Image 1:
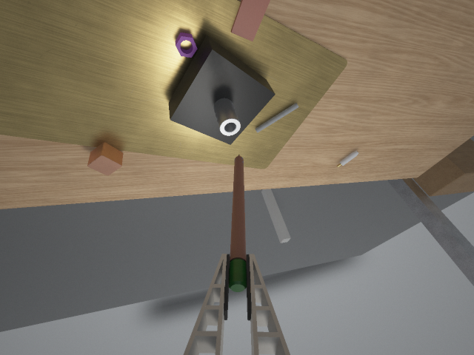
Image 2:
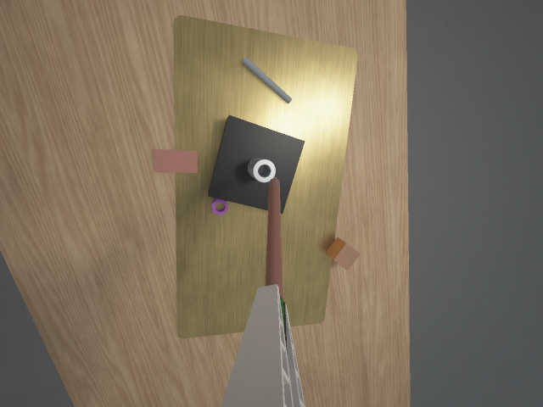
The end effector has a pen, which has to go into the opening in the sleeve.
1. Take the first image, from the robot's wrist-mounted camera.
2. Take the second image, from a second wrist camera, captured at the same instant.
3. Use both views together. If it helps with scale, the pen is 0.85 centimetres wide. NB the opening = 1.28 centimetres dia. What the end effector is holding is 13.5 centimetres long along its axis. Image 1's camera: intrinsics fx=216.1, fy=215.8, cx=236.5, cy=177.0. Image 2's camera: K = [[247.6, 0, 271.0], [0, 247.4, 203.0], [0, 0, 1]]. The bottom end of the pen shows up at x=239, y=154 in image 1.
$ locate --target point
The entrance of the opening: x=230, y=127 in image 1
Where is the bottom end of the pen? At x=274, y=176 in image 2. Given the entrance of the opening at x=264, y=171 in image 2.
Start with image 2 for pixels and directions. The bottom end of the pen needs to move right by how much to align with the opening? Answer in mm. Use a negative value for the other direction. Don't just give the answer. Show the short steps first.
Leading end at x=274, y=176, opening at x=264, y=171
Gap along the axis ≈ 42.9 mm
Pushed straight in, it lands at x=264, y=172
Its miss has a component of 0.6 px left
Scale that way ≈ 0.96 px/mm
Offset = 0.6 / 0.96 = 0.6 mm
So: 0.6
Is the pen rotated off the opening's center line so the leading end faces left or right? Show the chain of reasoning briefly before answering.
Leading end at x=274, y=176
50 mm back along its center line: x=274, y=209
If it were straight, that would be at x=293, y=185
The difference has a component of 16.7 px left
At about 1.42 px/mm, that's 16.7 / 1.42 = 11.8 mm
Its rear end leans asin(11.8 / 50) = 14° that way, so its leading end points right
So: right
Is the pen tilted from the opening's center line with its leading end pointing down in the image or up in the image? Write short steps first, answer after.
Leading end at x=274, y=176
50 mm back along its center line: x=274, y=209
If it were straight, that would be at x=293, y=185
The difference has a component of 24.8 px down in the image
At about 1.45 px/mm, that's 24.8 / 1.45 = 17.1 mm
Its rear end leans asin(17.1 / 50) = 20° that way, so its leading end points up in the image
So: up
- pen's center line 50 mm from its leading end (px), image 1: x=238, y=183
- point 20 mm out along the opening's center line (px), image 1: x=234, y=139
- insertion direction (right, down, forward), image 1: [-0.23, -0.78, 0.59]
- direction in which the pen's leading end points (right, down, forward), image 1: [0.01, -0.54, 0.84]
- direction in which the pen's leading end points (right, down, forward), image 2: [0.01, -0.54, 0.84]
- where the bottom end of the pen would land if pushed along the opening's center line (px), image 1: x=229, y=127
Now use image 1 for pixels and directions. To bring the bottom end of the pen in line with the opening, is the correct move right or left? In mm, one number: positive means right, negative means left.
0.5
